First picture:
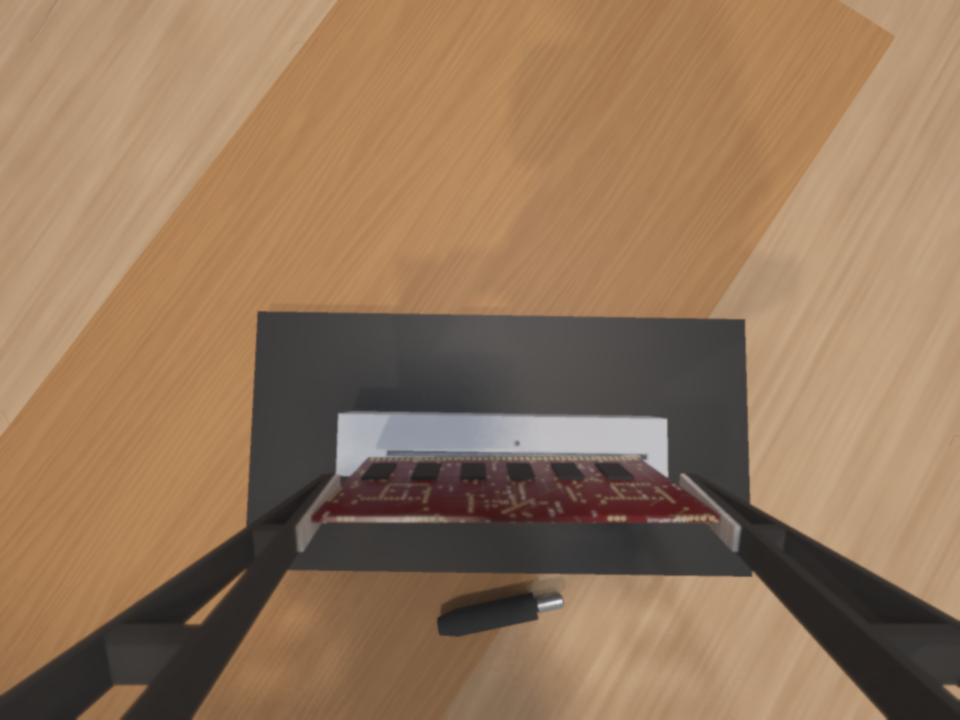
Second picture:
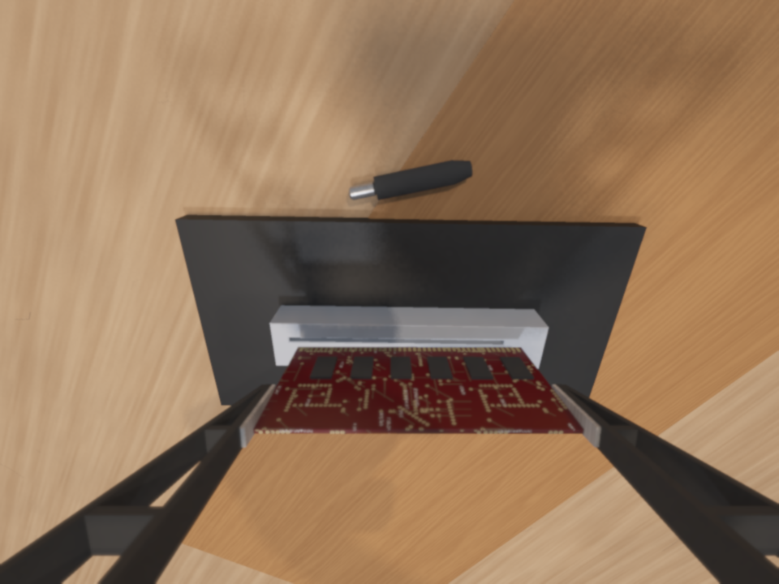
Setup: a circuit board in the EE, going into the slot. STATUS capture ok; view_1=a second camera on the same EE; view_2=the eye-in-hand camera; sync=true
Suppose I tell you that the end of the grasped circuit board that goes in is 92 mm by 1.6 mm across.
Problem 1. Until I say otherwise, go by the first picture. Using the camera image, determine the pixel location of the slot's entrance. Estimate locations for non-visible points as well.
(517, 455)
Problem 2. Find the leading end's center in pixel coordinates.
(503, 459)
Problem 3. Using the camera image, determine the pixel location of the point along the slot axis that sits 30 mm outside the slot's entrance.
(526, 471)
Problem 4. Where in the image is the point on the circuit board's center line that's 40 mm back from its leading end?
(513, 504)
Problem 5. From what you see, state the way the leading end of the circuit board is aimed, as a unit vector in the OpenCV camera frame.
[0.00, -0.04, 1.00]
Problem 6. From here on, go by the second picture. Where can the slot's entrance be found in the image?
(396, 341)
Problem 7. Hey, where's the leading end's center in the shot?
(409, 348)
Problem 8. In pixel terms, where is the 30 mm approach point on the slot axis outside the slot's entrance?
(397, 389)
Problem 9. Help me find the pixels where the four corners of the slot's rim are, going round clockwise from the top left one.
(293, 338), (499, 341), (499, 345), (293, 342)
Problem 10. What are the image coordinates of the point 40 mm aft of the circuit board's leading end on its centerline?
(416, 411)
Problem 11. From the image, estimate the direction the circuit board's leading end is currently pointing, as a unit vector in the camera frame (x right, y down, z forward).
[0.00, -0.32, 0.95]
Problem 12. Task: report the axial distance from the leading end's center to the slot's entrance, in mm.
5.7 mm
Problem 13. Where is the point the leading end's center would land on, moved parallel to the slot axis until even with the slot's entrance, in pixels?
(408, 340)
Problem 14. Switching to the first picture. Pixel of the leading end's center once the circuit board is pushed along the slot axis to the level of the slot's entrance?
(502, 456)
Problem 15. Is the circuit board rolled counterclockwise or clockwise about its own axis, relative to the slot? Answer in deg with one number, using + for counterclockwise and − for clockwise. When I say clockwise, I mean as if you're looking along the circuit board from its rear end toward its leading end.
1
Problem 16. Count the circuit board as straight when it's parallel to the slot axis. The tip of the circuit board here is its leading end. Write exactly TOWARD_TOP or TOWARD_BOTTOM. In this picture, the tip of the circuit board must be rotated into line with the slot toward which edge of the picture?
TOWARD_BOTTOM
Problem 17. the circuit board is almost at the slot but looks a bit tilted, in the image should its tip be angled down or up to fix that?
its tip should be angled down.
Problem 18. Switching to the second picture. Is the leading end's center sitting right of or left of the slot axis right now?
right
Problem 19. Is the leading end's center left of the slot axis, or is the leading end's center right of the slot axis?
right
